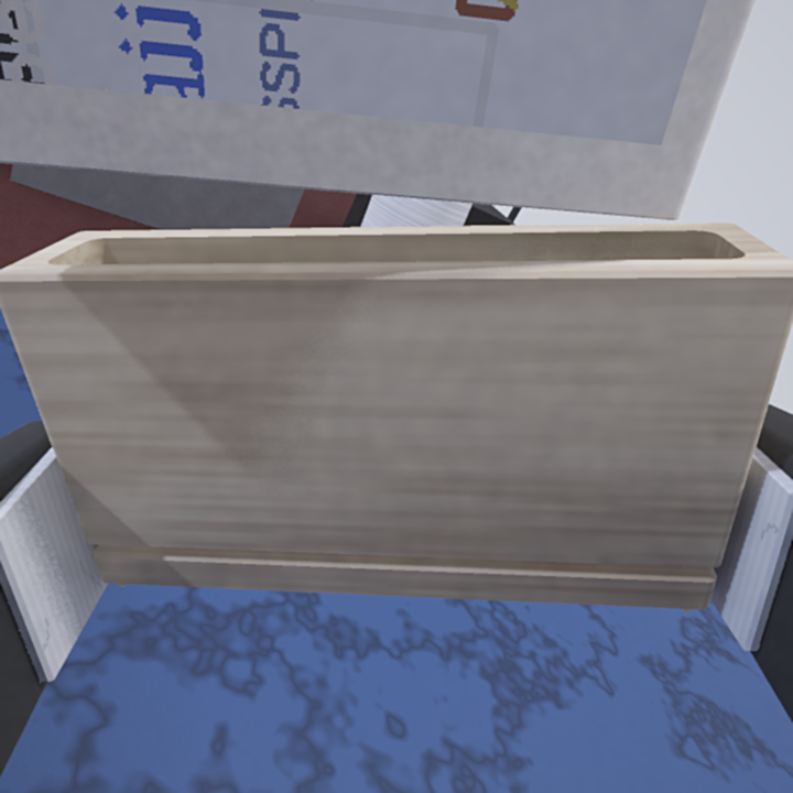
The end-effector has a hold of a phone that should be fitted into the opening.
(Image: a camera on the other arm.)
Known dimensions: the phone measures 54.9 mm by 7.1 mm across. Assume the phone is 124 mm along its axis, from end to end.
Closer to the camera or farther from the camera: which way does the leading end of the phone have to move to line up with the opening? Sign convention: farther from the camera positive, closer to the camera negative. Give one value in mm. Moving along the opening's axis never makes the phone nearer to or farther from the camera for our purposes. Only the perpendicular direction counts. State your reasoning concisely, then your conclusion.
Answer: Tip at [307, 176], opening at [381, 247]
Gap along the axis ≈ 6.6 mm
Pushed straight in, it lands at [316, 265]
Its miss has a component of 13.9 px closer to the camera
Scale that way ≈ 3.54 px/mm
Offset = 13.9 / 3.54 = 3.9 mm
Answer: 3.9
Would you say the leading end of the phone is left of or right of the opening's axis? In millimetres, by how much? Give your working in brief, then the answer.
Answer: Tip at [307, 176], opening at [381, 247]
Gap along the axis ≈ 6.6 mm
Pushed straight in, it lands at [316, 265]
Its miss has a component of 66.7 px left
Scale that way ≈ 12.37 px/mm
Offset = 66.7 / 12.37 = 5.4 mm
Answer: 5.4 mm left
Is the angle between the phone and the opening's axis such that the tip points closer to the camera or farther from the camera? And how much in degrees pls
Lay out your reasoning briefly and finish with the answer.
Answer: If it were straight, the phone would be seen about 81° from end-on
It's seen about 76° from end-on
Its tail end leans 81 - 76 = 5° closer to the camera, so its tip points farther from the camera
Answer: 5 degrees farther
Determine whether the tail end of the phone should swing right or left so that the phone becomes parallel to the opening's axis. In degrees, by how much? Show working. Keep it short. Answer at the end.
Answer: Tip at [307, 176]
10 mm back along its center line: [310, 16]
If it were straight, that would be at [290, 15]
The difference has a component of 20.4 px right
At about 15.6 px/mm, that's 20.4 / 15.6 = 1.3 mm
Its tail end leans asin(1.3 / 10) = 7° that way, so its tip points left
Answer: 7 degrees left
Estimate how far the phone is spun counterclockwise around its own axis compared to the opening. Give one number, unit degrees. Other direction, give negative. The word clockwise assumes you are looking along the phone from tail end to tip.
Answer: 9
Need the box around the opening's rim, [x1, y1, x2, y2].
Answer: [39, 230, 753, 264]
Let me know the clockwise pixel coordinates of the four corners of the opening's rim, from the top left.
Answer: [39, 264], [91, 238], [713, 230], [753, 259]
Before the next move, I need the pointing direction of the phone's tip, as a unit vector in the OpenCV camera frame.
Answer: [-0.10, 0.84, 0.54]
